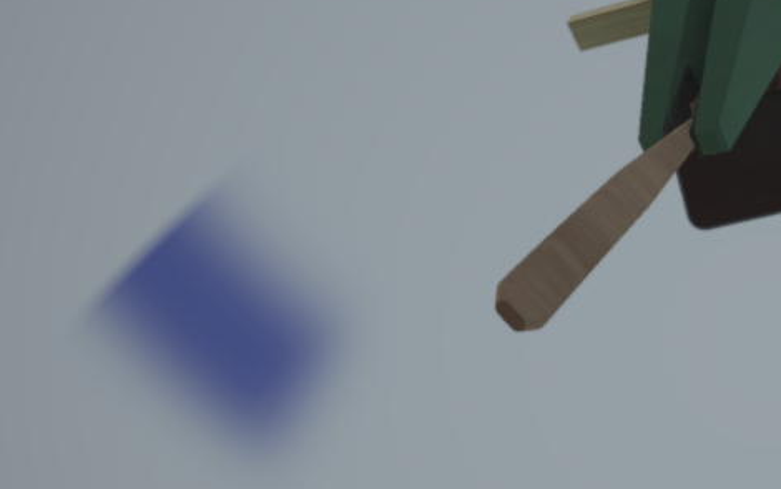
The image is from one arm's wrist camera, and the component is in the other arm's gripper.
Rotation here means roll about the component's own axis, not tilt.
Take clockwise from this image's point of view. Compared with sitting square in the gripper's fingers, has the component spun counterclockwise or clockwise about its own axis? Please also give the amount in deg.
counterclockwise, 27 degrees
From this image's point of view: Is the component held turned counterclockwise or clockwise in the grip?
counterclockwise
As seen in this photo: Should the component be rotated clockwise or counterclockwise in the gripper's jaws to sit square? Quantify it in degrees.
clockwise, 27 degrees
